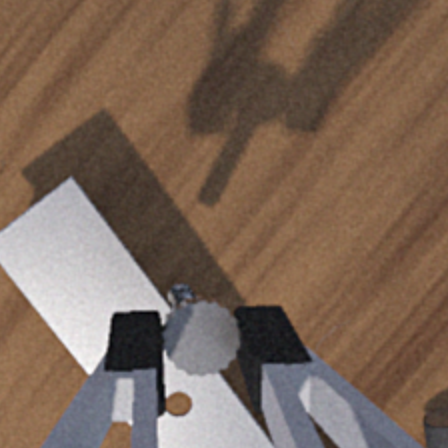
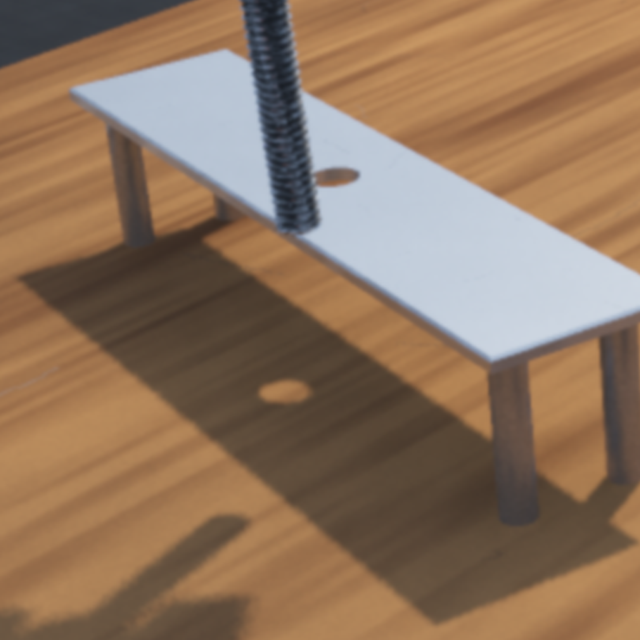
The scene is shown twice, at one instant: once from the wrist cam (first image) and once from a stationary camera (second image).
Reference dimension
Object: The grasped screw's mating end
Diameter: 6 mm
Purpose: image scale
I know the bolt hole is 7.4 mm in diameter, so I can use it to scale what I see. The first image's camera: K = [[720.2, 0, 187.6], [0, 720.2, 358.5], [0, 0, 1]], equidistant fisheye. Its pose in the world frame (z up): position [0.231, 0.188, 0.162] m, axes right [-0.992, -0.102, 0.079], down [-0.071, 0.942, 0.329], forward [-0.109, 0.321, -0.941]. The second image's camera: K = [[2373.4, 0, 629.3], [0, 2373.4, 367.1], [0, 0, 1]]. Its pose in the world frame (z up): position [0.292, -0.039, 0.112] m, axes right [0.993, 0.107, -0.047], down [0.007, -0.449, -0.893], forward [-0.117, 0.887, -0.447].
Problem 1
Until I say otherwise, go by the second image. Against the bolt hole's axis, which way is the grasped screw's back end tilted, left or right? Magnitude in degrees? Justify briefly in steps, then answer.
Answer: Leading end at (299, 225)
20 mm back along its center line: (276, 77)
If it were straight, that would be at (281, 74)
The difference has a component of 5.5 px left
At about 8.3 px/mm, that's 5.5 / 8.3 = 0.7 mm
Its back end leans asin(0.7 / 20) = 2° that way, so its leading end points right
Answer: 2° left

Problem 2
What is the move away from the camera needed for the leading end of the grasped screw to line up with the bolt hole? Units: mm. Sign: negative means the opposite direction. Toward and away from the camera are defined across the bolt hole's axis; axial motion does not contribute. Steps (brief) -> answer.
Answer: The second image: leading end at (299, 225), bolt hole at (333, 177)
The first image: leading end at (180, 295), bolt hole at (178, 404)
Let g be the gap along the axis, d the offset away from the second image's camera, and s the offset to the right in the second image
s ≈ -5.2 mm
In the second image it looks -5.6 mm out along the axis: 0.93 g + 0.37 d = -5.6
In the first image it looks -25.4 mm out along the axis: 0.39 g + 0.92 d + 0.01 s = -25.4
Solving: g = 5.9 mm, d = -30.1 mm
Answer: 30.1

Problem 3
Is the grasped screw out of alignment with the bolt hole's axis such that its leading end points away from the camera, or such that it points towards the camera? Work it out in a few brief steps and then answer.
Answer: If it were straight, the grasped screw would be seen about 68° from end-on
It's seen about 65° from end-on
Its back end leans 68 - 65 = 3° towards the camera, so its leading end points away from the camera
Answer: away
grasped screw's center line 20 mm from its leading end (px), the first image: (189, 313)
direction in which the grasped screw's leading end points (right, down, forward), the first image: [-0.10, -0.28, 0.95]
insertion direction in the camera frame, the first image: [-0.08, -0.33, 0.94]
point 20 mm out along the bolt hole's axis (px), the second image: (318, 38)
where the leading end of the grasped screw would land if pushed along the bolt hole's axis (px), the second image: (304, 267)
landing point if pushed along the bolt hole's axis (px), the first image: (178, 289)

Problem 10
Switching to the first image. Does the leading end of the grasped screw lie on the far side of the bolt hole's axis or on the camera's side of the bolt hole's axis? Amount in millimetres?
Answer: 29.8 mm to the camera's side
